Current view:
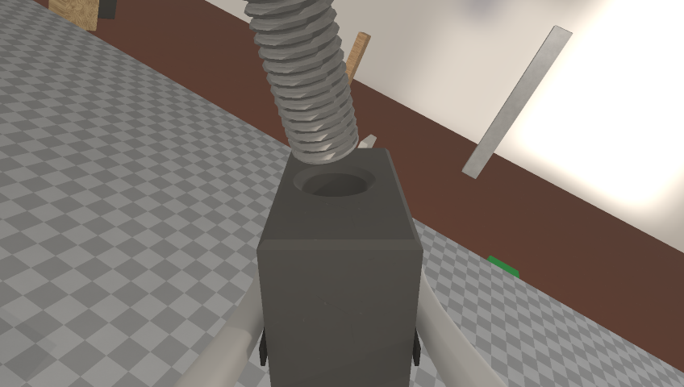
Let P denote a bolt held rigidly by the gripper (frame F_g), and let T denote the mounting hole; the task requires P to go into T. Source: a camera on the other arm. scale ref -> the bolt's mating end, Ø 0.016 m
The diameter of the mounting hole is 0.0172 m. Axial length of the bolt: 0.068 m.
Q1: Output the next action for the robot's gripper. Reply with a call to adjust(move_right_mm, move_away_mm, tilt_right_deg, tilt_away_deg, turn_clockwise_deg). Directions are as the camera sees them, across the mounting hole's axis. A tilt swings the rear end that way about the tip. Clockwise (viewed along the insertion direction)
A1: adjust(2.0, 5.5, 11, 18, 0)
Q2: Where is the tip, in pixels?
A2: (325, 143)
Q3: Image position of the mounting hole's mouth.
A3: (334, 179)
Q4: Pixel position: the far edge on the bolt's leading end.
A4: (323, 126)
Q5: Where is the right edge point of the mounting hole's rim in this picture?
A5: (368, 178)
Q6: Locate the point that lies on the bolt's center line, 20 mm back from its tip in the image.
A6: (303, 61)
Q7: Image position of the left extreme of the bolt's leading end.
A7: (294, 149)
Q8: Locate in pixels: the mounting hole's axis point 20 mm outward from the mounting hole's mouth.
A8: (334, 99)
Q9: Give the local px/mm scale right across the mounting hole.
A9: 4.0
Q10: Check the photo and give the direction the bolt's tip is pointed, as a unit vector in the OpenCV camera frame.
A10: [0.18, 0.71, 0.68]
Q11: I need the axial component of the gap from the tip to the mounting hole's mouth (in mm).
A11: 11
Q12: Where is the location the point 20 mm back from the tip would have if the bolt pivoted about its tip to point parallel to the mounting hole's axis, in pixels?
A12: (324, 51)
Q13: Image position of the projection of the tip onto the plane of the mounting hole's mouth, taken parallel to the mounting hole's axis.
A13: (326, 188)
